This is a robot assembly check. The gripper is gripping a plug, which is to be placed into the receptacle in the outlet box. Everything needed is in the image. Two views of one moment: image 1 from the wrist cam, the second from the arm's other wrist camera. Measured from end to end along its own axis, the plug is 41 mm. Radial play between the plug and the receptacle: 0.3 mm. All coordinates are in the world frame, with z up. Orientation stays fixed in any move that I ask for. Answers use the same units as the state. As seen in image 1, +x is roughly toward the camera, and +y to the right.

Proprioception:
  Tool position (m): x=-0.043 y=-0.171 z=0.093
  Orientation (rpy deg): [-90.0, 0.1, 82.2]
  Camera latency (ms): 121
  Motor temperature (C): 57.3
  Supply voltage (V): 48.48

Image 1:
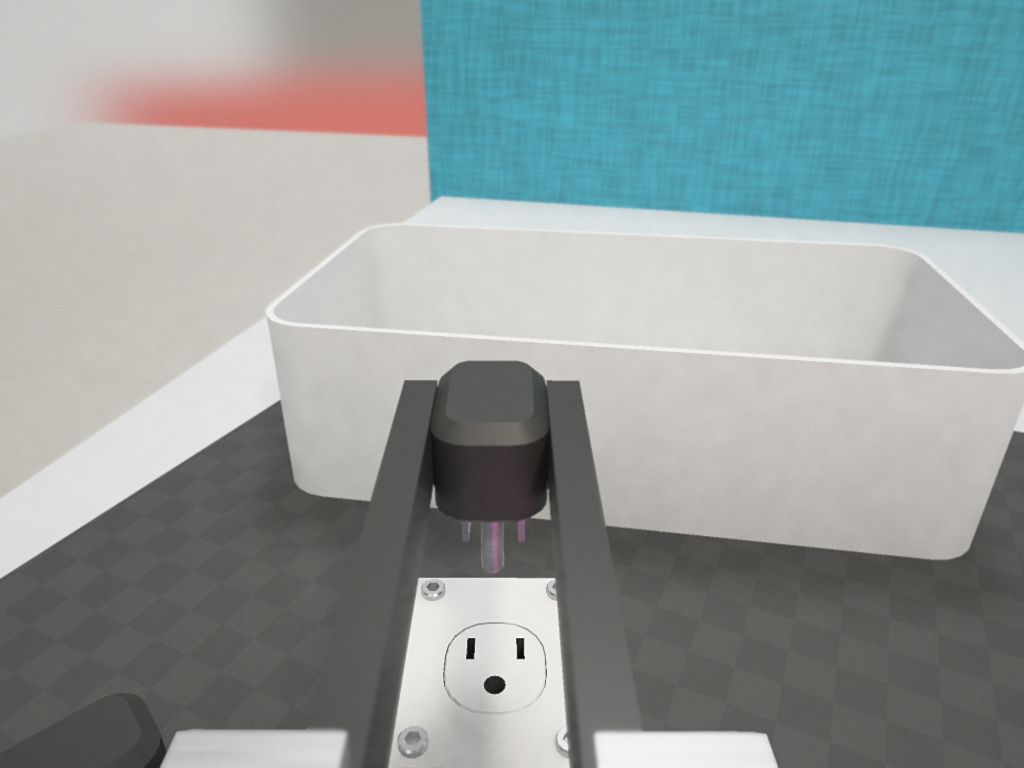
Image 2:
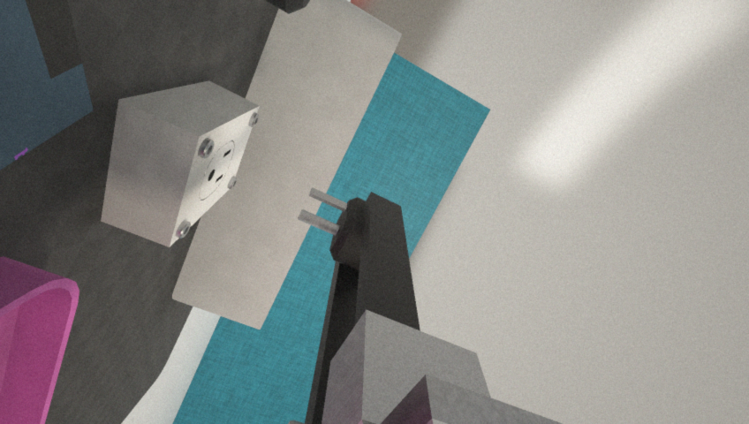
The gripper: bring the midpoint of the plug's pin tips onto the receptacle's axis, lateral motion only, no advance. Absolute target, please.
x=-0.043 y=-0.171 z=0.093
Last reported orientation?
[-90.0, 0.1, 82.2]
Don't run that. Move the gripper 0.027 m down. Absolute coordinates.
x=-0.043 y=-0.171 z=0.066
